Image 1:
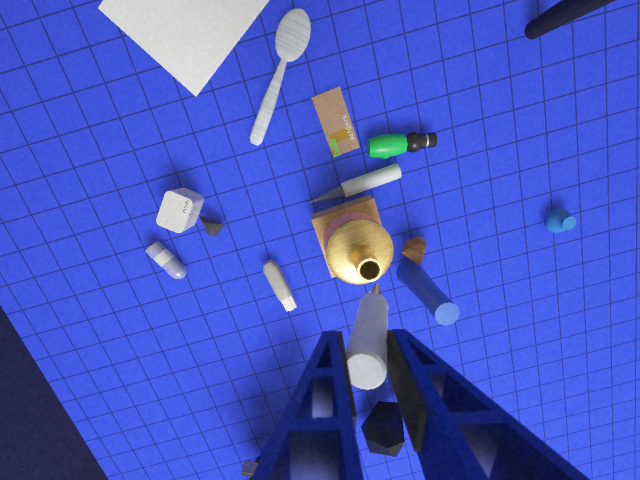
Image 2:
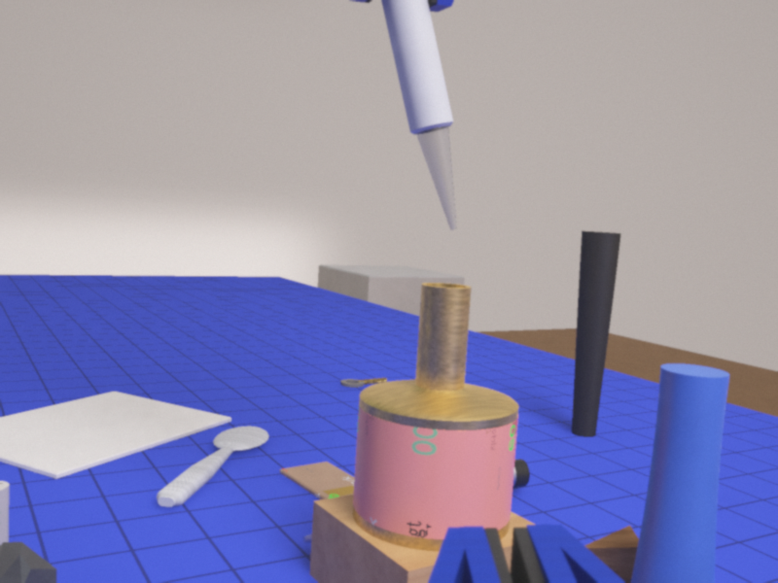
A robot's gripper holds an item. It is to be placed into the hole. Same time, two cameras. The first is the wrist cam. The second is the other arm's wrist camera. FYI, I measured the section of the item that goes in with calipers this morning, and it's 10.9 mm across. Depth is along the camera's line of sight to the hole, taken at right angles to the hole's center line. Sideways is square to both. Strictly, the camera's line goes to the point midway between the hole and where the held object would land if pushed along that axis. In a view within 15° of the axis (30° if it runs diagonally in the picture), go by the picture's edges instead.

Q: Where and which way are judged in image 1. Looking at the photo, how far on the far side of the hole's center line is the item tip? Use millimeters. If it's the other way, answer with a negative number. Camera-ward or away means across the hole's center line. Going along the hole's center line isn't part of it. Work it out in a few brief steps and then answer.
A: Image 1: leading end at (376, 284), hole at (369, 270)
Image 2: leading end at (453, 229), hole at (446, 285)
Let g be the gap along the axis, d the offset away from image 1's camera, and s the offset to the right in image 1
s ≈ -0.3 mm
In image 1 it looks 9.3 mm out along the axis: 0.4 g + 0.92 d = 9.3
In image 2 it looks 18.7 mm out along the axis: 1.0 g - 0.06 d + 0.07 s = 18.7
Solving: g = 18.8 mm, d = 1.9 mm
So: 1.9
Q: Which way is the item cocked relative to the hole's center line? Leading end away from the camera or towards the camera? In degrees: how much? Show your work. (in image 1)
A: Leading end at (376, 284)
50 mm back along its center line: (371, 319)
If it were straight, that would be at (401, 328)
The difference has a component of 19.2 px towards the camera
At about 1.96 px/mm, that's 19.2 / 1.96 = 9.8 mm
Its back end leans asin(9.8 / 50) = 11° that way, so its leading end points away from the camera
So: 11° away
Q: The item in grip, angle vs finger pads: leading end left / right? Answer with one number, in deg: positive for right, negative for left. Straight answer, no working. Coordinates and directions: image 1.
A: 16
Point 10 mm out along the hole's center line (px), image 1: (372, 276)
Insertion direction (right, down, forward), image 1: [-0.04, -0.26, 0.97]
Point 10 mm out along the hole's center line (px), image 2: (448, 255)
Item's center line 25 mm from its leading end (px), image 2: (437, 154)
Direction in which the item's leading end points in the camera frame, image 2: [0.22, 0.97, 0.10]
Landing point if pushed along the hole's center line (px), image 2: (449, 286)
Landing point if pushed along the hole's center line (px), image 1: (370, 273)
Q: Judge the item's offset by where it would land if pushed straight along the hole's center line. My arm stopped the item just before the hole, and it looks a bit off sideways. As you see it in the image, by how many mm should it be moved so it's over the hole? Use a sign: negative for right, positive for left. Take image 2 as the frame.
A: +1.2 mm
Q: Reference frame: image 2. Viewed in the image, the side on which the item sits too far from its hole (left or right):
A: Right
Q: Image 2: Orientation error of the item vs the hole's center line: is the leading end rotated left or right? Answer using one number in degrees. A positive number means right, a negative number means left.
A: 16
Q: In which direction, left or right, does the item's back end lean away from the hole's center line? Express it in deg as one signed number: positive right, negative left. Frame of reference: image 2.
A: -16
